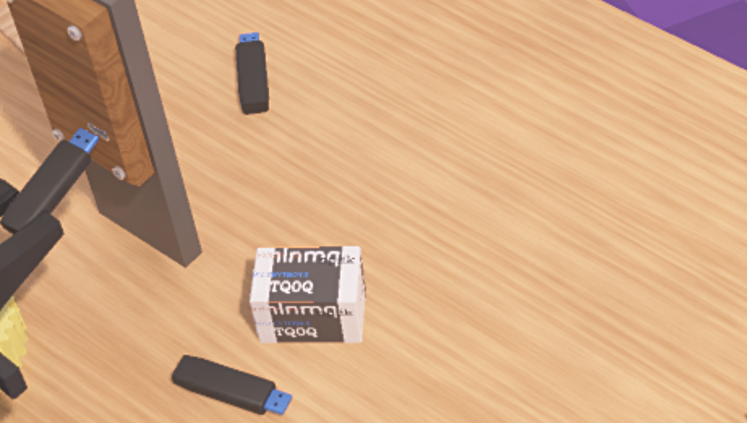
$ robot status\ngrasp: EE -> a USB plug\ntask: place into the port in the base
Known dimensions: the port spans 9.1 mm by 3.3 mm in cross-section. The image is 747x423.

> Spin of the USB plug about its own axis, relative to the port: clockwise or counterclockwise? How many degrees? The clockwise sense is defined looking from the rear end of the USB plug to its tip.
Unclear from this view: probably between 25.0 deg clockwise and 5.0 deg counterclockwise. A closer look or another angle would help.
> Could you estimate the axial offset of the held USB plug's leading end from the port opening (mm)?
1.7 mm
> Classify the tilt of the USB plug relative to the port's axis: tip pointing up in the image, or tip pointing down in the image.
up
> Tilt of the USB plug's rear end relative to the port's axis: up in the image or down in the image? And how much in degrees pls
down, 10.8 deg
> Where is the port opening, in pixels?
(98, 131)
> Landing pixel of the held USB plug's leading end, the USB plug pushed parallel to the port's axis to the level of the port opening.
(93, 130)
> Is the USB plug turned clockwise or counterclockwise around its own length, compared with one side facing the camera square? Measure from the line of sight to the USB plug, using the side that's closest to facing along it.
counterclockwise
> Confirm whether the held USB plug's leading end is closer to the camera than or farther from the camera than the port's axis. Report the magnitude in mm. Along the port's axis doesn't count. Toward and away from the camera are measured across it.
farther, 2.5 mm
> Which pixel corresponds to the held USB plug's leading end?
(89, 133)
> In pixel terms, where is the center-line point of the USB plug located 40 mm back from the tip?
(15, 227)
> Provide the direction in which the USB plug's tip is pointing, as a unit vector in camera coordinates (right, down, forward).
[0.52, -0.78, 0.34]
